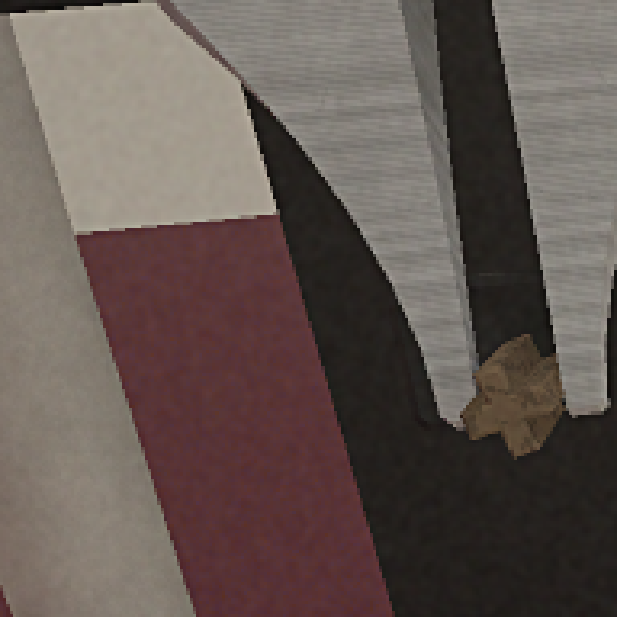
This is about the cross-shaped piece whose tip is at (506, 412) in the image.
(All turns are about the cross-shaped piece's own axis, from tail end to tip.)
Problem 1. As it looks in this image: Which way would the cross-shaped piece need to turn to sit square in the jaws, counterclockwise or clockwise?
Clockwise

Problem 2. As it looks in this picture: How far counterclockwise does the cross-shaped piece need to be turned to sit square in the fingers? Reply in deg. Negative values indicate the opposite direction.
-14

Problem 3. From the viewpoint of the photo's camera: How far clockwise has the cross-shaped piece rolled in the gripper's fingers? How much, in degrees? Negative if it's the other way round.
-14

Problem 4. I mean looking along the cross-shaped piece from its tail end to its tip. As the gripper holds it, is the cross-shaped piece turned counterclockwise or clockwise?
Clockwise
